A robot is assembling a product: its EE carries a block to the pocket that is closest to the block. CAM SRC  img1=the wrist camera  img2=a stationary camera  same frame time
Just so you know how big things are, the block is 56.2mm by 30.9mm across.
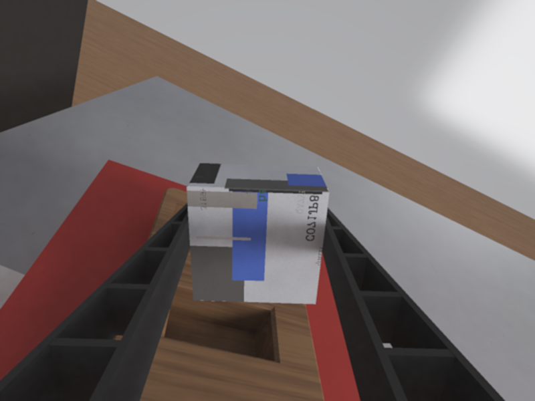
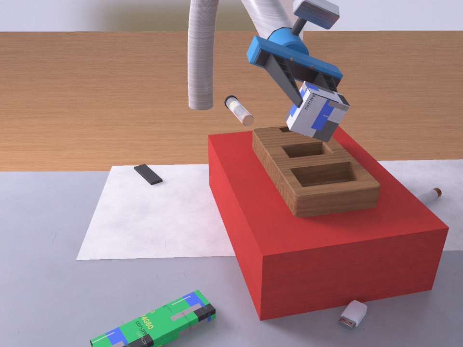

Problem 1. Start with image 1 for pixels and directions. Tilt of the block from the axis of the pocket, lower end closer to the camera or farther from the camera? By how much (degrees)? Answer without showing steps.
0°

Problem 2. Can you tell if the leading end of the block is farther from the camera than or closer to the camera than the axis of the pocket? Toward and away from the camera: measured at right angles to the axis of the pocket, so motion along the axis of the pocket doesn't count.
Farther

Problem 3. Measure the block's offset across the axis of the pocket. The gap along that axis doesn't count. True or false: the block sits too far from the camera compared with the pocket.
True

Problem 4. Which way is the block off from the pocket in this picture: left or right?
right

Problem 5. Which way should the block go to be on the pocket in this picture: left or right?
left

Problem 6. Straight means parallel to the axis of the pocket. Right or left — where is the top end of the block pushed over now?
It is pushed over to the left.

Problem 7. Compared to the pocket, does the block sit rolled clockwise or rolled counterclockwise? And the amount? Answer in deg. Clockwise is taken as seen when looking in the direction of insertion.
5° clockwise

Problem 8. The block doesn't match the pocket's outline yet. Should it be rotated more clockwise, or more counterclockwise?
It should be rotated more counterclockwise.
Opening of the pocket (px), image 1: (224, 319)
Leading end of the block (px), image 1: (255, 282)
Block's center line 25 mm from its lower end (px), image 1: (256, 238)
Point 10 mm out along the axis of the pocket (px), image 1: (231, 308)
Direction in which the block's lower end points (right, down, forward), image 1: [-0.03, 0.91, 0.41]
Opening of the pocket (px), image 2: (307, 149)
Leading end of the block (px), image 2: (305, 130)
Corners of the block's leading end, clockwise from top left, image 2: (284, 118), (321, 130), (327, 142), (289, 130)
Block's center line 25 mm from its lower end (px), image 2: (315, 114)
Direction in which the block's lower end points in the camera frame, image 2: [-0.39, 0.77, 0.51]
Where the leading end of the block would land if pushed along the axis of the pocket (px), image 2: (304, 150)
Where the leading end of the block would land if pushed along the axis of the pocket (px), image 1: (233, 318)
